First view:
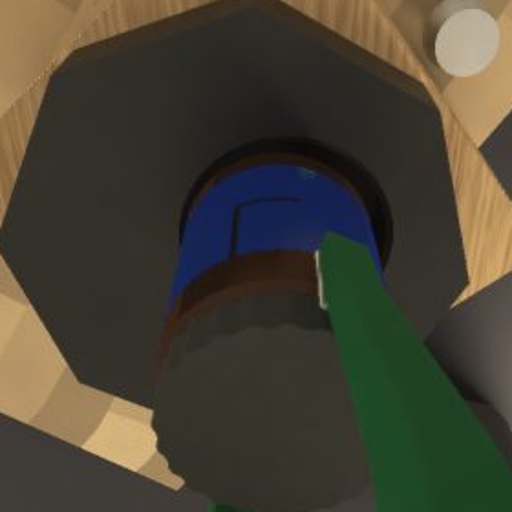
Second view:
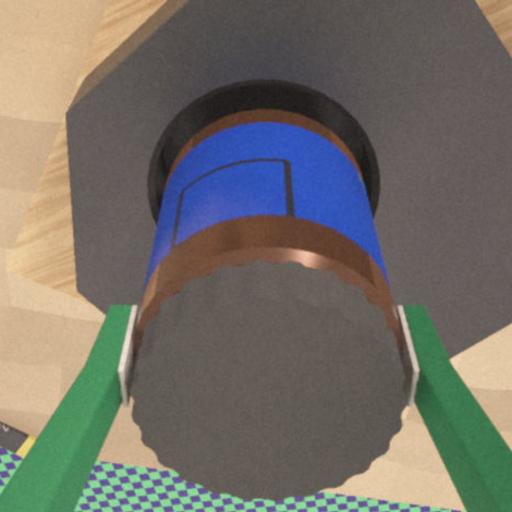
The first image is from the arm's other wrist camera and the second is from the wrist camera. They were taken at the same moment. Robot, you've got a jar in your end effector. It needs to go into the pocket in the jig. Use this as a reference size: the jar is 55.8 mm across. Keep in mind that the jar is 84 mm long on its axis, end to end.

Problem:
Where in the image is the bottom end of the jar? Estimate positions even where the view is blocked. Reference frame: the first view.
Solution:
(278, 239)
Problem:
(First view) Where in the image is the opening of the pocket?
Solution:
(286, 241)
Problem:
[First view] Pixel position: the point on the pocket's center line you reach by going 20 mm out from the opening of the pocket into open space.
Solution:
(286, 274)
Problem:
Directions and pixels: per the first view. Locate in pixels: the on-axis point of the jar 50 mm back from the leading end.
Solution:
(279, 334)
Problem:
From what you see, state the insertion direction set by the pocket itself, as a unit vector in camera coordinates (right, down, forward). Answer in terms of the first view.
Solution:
[0.00, -0.59, 0.81]
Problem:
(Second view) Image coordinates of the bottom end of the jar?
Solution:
(264, 202)
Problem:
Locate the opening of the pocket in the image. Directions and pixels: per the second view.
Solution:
(263, 194)
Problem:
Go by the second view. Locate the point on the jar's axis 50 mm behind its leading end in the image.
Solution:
(266, 305)
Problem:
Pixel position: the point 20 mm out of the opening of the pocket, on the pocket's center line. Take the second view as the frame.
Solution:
(264, 229)
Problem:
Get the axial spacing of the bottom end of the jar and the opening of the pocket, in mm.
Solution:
0.2 mm
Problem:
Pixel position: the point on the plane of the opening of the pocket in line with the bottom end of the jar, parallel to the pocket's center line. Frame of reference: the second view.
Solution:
(264, 201)
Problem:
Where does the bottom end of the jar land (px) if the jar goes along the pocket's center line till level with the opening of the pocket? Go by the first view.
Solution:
(278, 239)
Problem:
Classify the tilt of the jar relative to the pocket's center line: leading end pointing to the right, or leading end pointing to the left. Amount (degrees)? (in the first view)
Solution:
0°
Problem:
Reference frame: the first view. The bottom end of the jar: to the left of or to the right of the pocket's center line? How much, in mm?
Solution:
left, 2.4 mm
